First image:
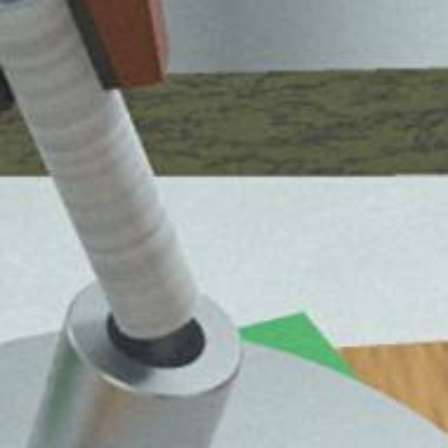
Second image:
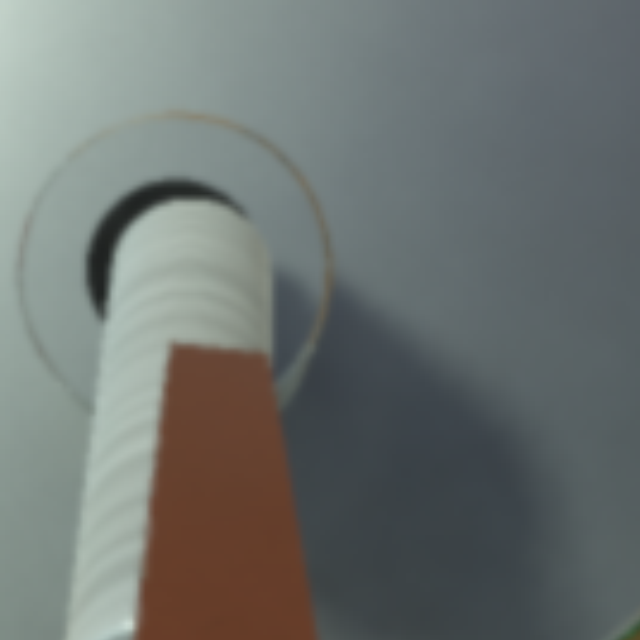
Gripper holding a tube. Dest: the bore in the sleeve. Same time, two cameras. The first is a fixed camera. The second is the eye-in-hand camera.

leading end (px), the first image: (158, 307)
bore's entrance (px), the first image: (155, 332)
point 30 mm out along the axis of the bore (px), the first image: (225, 129)
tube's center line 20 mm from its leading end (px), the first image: (101, 175)
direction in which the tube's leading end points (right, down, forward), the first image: [0.40, 0.64, 0.66]
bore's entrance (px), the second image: (174, 267)
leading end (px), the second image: (192, 272)
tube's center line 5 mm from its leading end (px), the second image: (190, 307)
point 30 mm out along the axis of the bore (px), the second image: (161, 201)
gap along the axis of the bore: 5.0 mm
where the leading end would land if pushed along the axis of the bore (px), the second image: (193, 281)
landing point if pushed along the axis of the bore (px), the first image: (148, 338)

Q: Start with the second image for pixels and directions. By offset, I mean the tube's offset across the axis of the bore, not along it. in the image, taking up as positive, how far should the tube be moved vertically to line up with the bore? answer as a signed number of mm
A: +0.9 mm

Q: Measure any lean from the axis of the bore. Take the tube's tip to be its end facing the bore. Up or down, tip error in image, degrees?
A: Up 32°

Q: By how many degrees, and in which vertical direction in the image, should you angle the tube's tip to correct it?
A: 32° down

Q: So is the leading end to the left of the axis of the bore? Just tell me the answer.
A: no

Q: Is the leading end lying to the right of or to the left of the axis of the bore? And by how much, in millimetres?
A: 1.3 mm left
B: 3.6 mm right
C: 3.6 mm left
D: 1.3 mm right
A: D

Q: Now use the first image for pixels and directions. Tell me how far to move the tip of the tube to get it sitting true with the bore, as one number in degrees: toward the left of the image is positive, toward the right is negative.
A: 32°

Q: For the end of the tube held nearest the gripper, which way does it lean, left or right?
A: left
